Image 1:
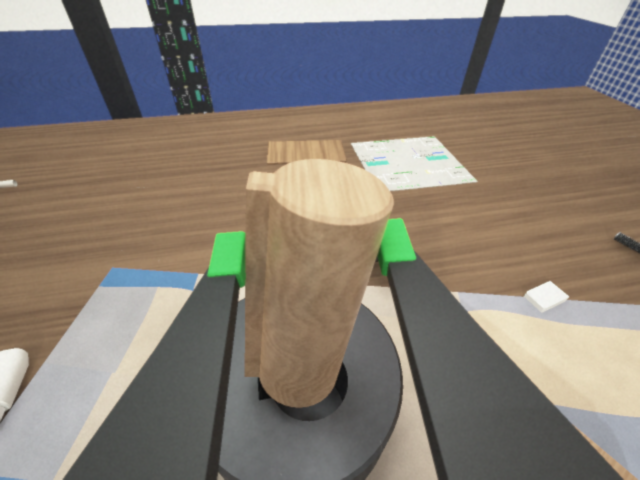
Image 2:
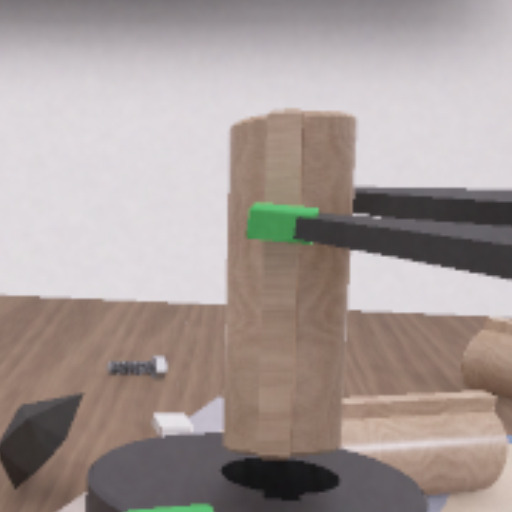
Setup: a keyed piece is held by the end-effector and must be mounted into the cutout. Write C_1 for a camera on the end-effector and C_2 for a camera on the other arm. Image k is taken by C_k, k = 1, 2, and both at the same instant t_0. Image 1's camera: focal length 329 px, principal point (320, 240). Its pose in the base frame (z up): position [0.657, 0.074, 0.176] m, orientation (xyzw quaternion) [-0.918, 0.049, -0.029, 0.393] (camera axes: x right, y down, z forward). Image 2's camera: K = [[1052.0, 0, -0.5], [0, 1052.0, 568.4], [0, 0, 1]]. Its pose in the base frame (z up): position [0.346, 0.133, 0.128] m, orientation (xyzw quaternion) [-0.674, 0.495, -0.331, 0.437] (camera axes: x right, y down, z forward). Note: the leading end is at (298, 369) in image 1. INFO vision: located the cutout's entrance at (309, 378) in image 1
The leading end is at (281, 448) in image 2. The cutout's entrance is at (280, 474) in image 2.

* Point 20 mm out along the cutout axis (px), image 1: (308, 357)
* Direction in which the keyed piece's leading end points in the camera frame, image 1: [-0.14, 0.78, 0.60]
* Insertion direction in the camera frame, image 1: [-0.01, 0.72, 0.69]
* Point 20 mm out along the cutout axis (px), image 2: (288, 410)
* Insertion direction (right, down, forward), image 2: [-0.01, 0.92, 0.40]
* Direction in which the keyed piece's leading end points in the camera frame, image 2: [0.03, 0.97, 0.25]
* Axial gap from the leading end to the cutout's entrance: 9.6 mm
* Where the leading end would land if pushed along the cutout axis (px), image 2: (277, 479)
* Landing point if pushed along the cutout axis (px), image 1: (298, 378)
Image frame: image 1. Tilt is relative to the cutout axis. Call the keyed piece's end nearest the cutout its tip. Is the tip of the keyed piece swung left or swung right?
It's swung left.
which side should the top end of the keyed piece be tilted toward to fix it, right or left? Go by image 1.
left
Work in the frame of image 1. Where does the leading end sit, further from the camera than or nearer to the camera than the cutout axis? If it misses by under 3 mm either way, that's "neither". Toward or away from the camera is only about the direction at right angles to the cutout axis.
neither
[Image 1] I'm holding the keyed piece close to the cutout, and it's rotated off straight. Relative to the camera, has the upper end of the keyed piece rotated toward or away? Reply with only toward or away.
away
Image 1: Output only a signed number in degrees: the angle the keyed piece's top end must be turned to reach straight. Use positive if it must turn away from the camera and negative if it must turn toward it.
-5.4
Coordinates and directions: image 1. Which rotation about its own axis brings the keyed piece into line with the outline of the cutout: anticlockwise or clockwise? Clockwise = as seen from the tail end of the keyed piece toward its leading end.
Anticlockwise
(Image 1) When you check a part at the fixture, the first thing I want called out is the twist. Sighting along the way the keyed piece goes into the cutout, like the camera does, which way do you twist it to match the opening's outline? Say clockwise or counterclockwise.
counterclockwise
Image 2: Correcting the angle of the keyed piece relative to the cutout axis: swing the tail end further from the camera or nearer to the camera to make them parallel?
Nearer
